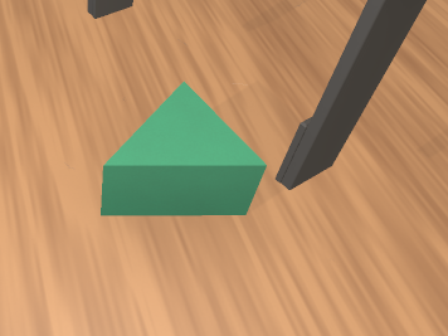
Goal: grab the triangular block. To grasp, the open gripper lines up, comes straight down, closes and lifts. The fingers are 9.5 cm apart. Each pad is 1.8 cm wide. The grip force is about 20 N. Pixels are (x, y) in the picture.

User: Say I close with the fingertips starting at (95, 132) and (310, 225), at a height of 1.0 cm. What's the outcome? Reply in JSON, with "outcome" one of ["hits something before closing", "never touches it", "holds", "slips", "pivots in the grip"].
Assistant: {"outcome": "holds"}
